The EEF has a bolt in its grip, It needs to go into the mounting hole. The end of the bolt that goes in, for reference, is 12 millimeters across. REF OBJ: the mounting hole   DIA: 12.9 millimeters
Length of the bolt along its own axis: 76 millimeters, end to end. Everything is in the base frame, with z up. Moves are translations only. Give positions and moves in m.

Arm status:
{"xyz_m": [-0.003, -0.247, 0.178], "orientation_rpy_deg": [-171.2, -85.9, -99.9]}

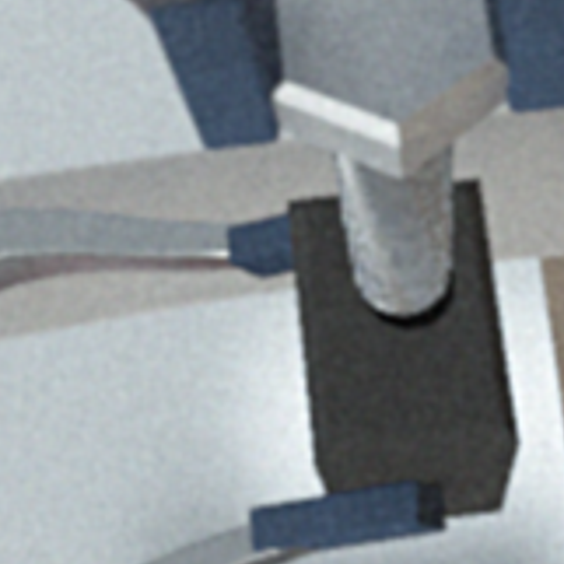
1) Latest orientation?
[-171.2, -85.9, -99.9]

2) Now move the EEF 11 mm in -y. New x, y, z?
[-0.003, -0.258, 0.178]
